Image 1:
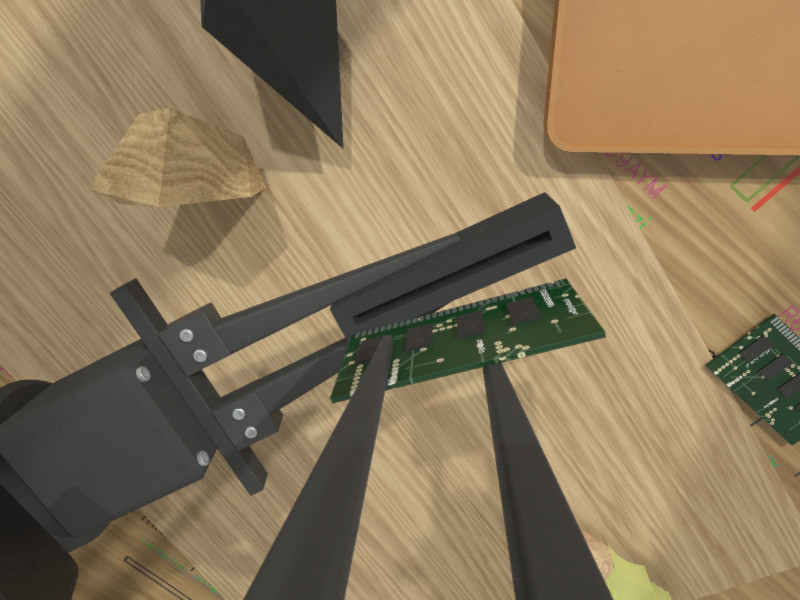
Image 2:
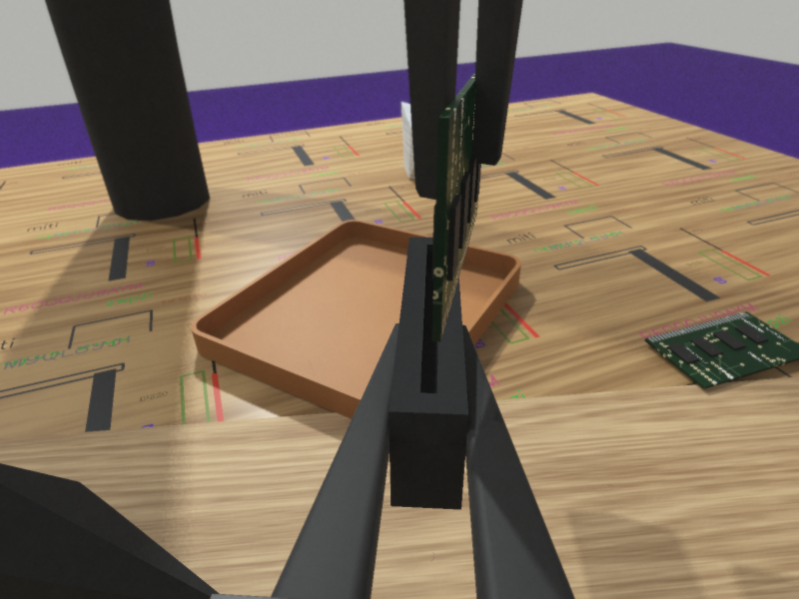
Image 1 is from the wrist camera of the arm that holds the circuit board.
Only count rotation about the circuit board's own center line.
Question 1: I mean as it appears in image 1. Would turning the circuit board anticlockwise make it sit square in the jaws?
no
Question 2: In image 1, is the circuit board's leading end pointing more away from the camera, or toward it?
away
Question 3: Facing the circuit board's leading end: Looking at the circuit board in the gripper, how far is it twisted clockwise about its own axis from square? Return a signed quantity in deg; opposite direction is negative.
17
